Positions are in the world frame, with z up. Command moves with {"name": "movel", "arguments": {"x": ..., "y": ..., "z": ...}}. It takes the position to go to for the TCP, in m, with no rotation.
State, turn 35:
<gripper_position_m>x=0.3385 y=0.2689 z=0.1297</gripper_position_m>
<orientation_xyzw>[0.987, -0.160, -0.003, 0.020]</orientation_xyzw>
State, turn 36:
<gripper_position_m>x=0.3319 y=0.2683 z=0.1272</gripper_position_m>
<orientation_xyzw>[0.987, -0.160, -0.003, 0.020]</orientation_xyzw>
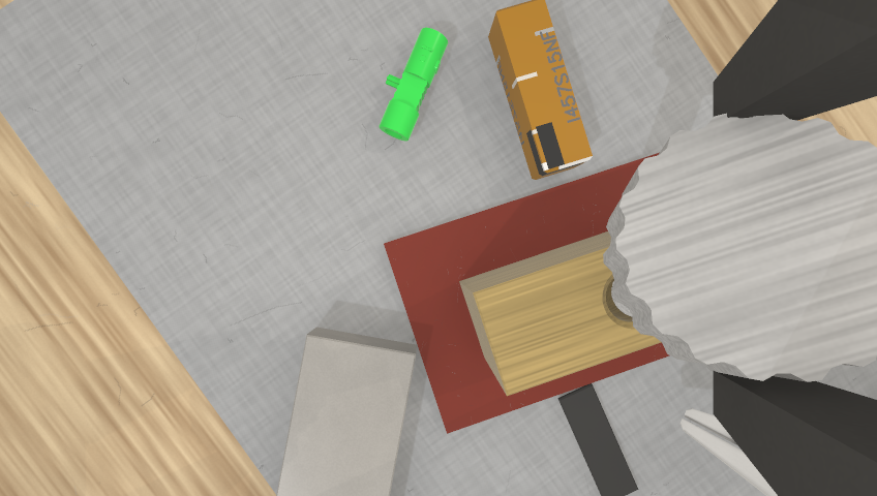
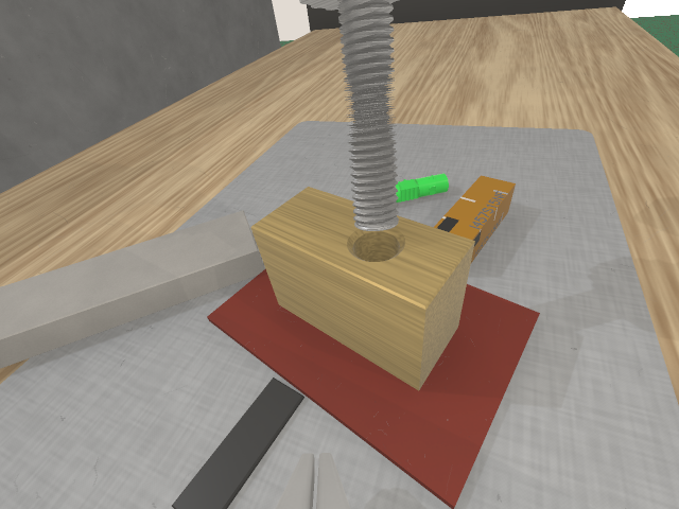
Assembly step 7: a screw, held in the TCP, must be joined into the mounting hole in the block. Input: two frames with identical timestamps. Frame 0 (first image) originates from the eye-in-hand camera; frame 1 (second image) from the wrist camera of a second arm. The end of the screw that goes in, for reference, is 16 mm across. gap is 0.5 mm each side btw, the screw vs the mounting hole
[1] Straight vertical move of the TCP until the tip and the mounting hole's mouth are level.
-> {"name": "movel", "arguments": {"x": 0.3319, "y": 0.2683, "z": 0.1213}}
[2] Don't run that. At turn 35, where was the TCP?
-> x=0.3385 y=0.2689 z=0.1297
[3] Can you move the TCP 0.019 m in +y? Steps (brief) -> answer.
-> Now at x=0.3319 y=0.2683 z=0.1272
Move by x=0.0000 y=0.0190 z=0.0000
x: 0.3319 + 0.0000 = 0.3319
y: 0.2683 + 0.0190 = 0.2873
z: 0.1272 + 0.0000 = 0.1272
Final answer: {"name": "movel", "arguments": {"x": 0.3319, "y": 0.2873, "z": 0.1272}}
